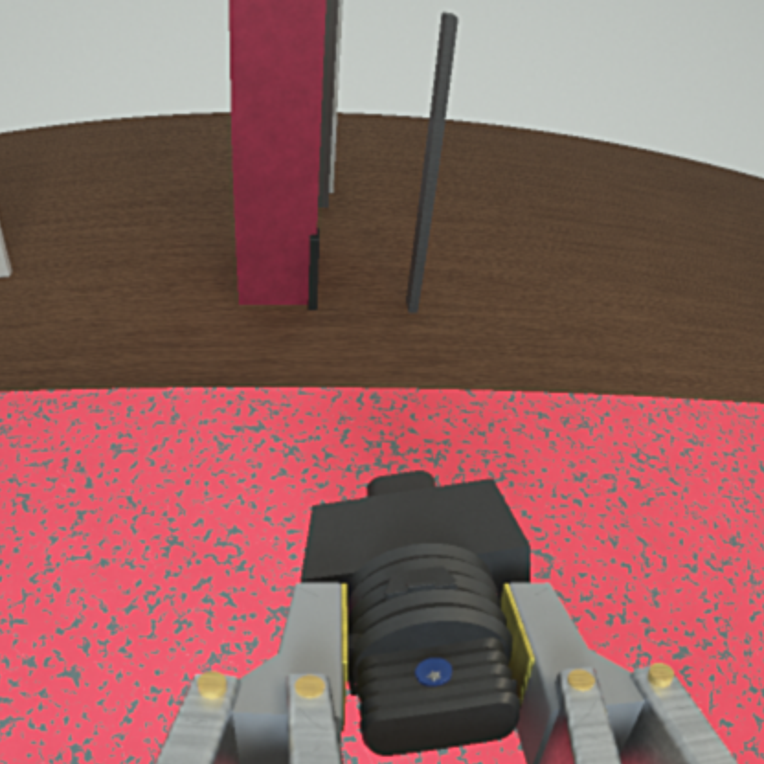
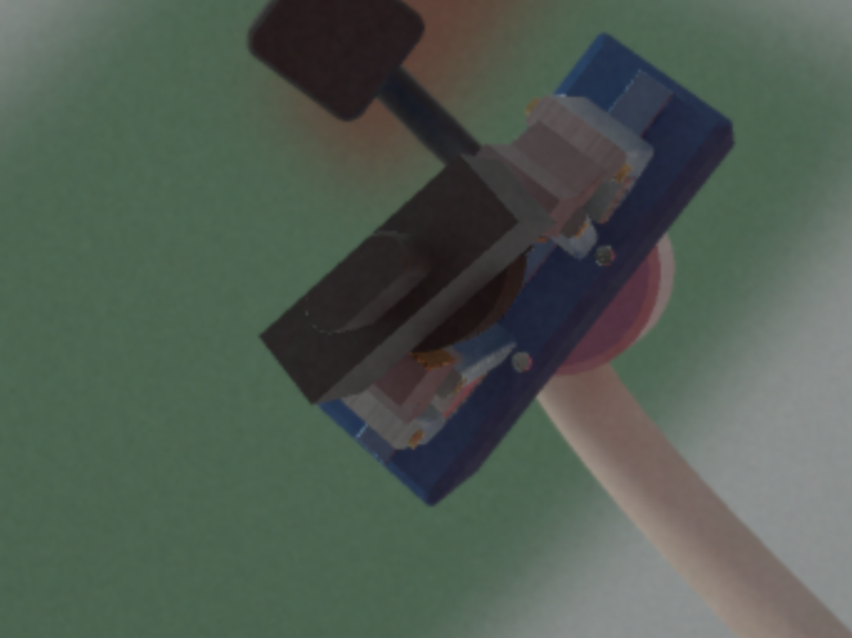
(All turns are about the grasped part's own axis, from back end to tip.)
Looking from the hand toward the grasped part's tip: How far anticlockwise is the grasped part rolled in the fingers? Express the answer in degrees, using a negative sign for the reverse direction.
+10.7
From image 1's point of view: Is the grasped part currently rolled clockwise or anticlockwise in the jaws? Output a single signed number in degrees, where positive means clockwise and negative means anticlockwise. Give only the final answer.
-10.7
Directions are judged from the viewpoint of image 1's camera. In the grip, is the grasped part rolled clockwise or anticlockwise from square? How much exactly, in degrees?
10.7° anticlockwise
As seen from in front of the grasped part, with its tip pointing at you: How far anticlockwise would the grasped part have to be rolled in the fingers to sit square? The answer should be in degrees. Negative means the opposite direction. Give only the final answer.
+10.7
